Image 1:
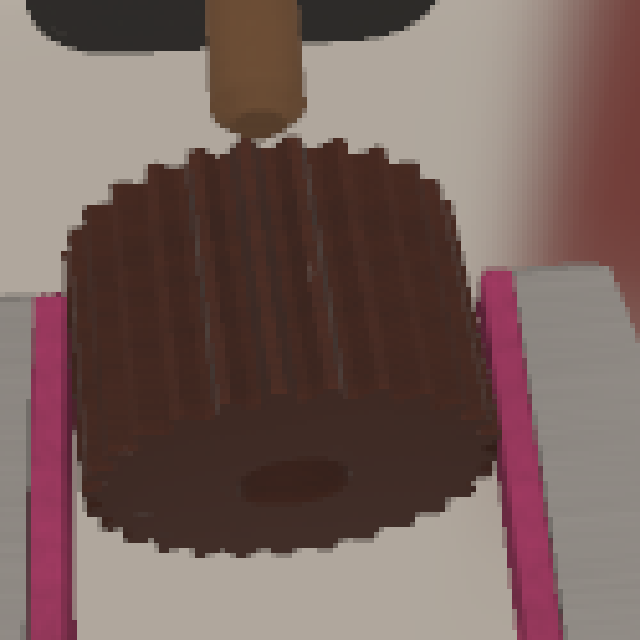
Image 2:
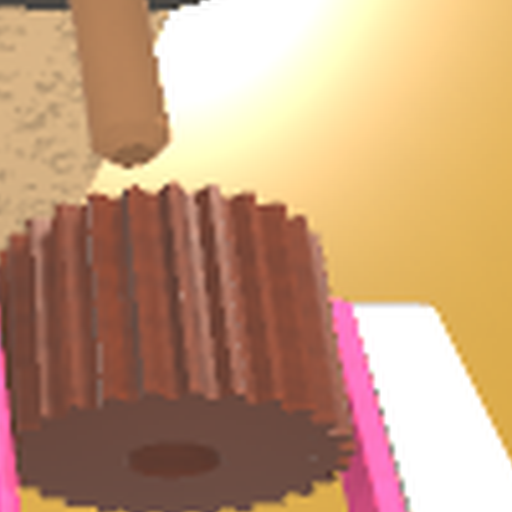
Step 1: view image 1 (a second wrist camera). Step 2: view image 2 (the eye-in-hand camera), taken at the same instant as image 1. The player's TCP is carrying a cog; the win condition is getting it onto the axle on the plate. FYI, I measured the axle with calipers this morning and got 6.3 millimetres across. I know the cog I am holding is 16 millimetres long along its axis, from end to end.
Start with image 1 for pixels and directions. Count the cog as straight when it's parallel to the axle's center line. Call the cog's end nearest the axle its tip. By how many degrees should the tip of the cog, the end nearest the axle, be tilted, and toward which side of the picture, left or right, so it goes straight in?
3° to the right

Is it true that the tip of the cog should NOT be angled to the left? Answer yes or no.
yes

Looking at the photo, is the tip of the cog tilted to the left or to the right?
To the left.
